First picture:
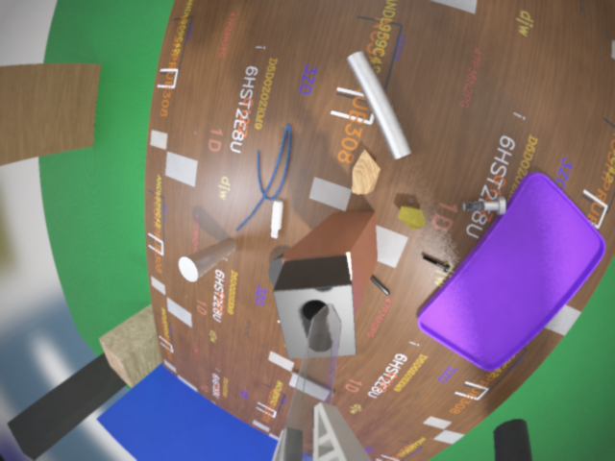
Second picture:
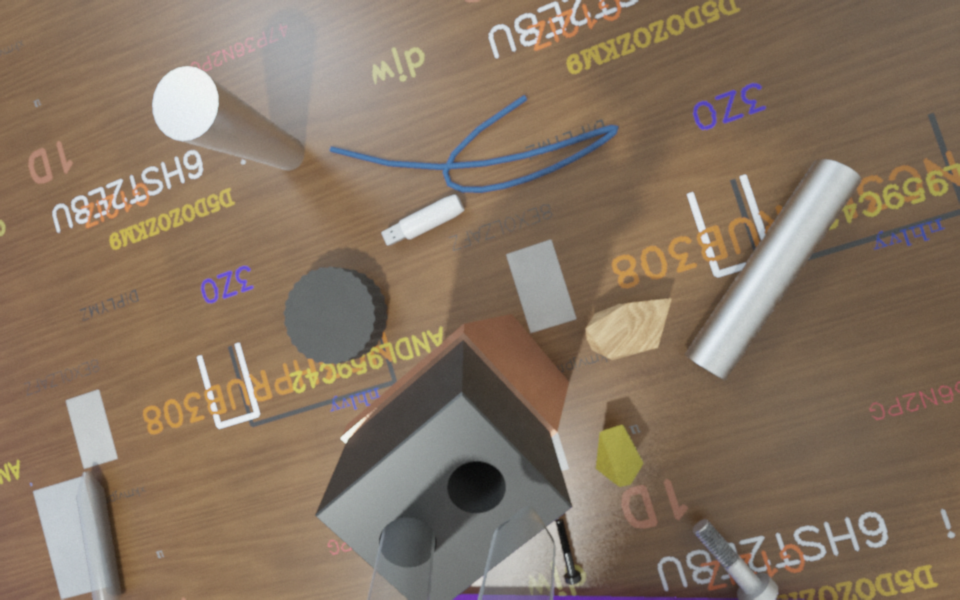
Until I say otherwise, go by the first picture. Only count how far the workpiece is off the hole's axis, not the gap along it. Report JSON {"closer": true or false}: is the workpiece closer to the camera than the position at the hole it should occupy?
{"closer": true}
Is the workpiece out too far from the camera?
No
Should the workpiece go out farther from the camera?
Yes
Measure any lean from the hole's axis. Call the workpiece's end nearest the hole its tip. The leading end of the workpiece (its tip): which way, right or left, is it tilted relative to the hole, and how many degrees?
Right, 6°
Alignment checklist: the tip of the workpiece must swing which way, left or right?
left
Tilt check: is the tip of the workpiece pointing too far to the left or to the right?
right
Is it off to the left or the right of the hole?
right
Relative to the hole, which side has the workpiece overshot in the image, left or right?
Right
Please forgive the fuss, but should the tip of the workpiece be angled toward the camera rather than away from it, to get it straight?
No
